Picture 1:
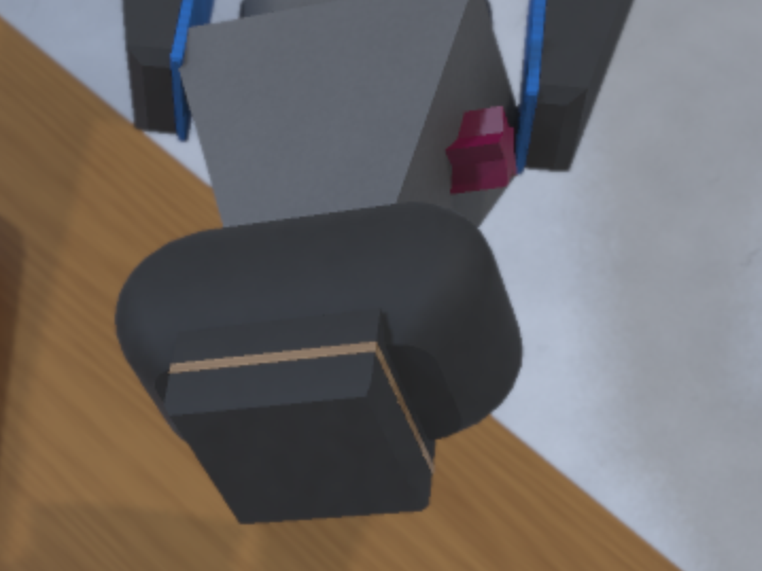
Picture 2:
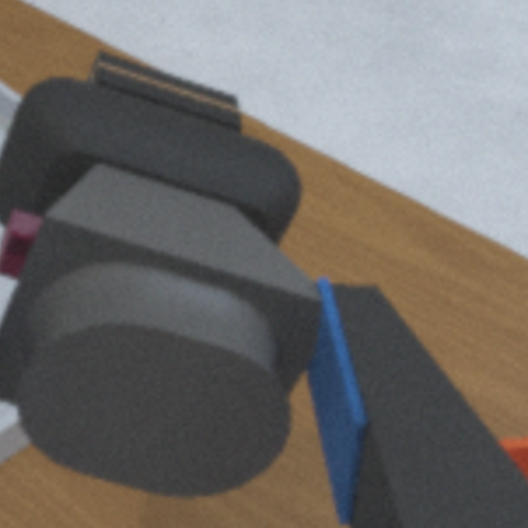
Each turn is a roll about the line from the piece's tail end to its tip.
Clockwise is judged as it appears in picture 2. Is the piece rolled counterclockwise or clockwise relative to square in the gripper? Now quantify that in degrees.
clockwise, 19°
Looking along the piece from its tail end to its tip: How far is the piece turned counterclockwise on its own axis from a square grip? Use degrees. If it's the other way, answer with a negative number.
-19
